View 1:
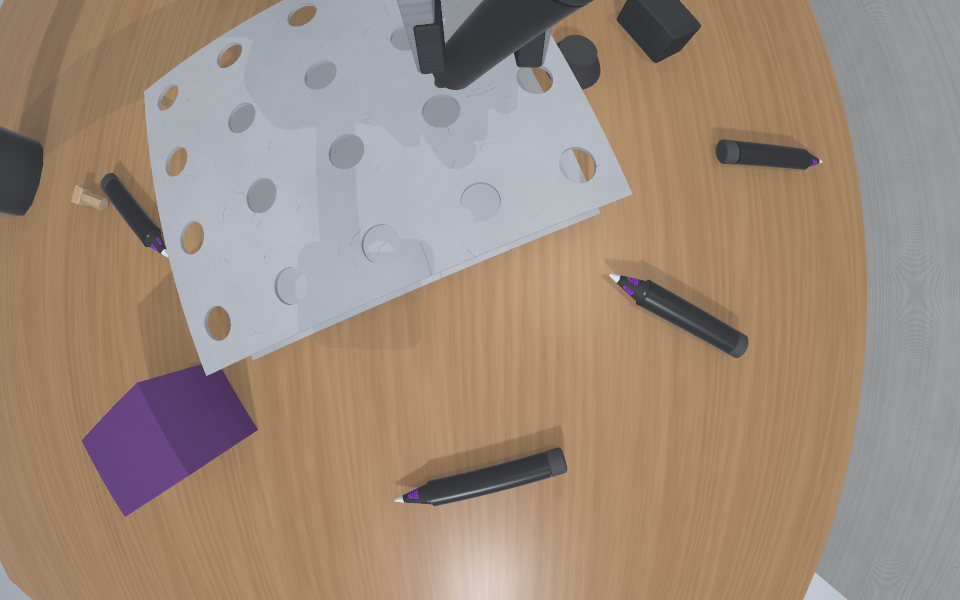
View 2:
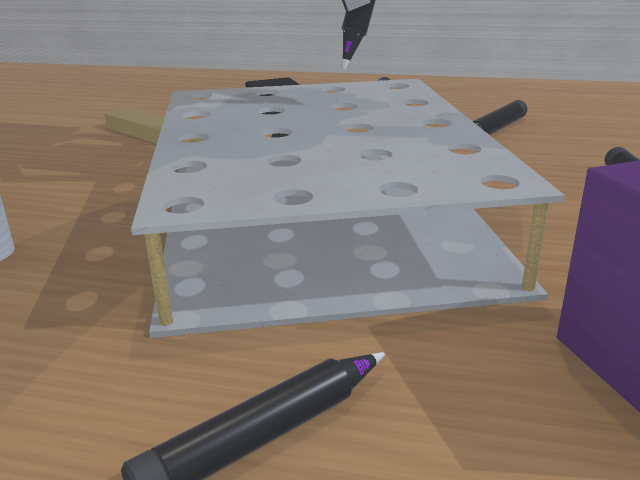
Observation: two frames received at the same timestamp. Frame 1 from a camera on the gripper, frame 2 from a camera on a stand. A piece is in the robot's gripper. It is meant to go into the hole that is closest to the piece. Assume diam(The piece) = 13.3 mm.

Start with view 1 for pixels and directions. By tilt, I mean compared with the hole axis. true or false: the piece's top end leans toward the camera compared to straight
true
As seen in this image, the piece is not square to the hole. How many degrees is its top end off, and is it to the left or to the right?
18 degrees, to the right
